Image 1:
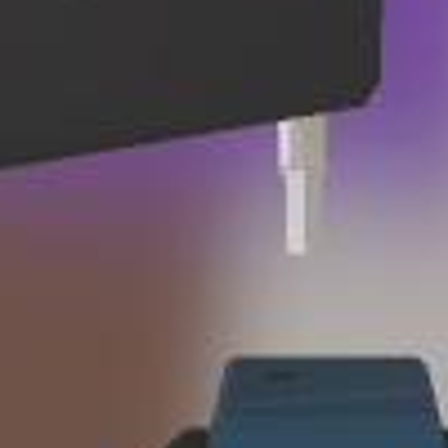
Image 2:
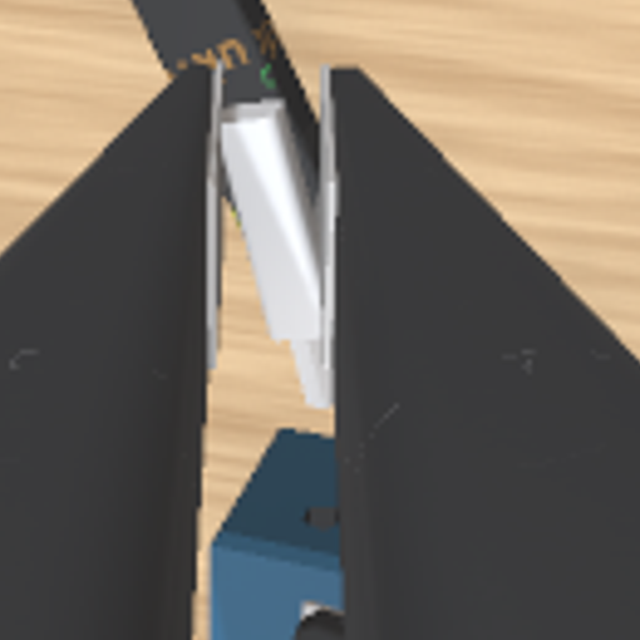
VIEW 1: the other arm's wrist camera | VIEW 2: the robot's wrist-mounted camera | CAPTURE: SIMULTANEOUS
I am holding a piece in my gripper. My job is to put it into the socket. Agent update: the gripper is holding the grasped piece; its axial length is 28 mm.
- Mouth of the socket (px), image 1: (284, 375)
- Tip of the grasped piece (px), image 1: (305, 253)
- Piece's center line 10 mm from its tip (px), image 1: (303, 142)
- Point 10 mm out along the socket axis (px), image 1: (283, 267)
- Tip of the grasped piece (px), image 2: (325, 399)
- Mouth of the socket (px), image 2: (323, 516)
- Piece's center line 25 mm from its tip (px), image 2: (257, 145)
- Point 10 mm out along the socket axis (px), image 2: (325, 424)
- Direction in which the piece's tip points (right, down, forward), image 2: [0.24, 0.90, 0.37]
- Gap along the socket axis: 11 mm
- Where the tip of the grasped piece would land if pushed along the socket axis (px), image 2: (323, 503)
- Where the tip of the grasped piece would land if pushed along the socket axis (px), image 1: (306, 374)

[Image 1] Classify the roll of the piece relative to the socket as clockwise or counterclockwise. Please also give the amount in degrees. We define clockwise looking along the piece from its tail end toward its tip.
Can't tell exactly from this view: somewhere between 18° clockwise and 15° counterclockwise. I'd look again from closer, or from another side.

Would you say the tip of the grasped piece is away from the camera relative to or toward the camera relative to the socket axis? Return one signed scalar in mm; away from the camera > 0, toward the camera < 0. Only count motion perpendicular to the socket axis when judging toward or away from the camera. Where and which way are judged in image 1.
1

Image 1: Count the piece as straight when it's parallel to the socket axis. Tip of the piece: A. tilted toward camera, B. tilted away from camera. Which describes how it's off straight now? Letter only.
A

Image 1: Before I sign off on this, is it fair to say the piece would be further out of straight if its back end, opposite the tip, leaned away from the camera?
Yes

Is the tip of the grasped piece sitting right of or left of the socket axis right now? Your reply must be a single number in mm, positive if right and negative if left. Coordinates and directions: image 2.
0
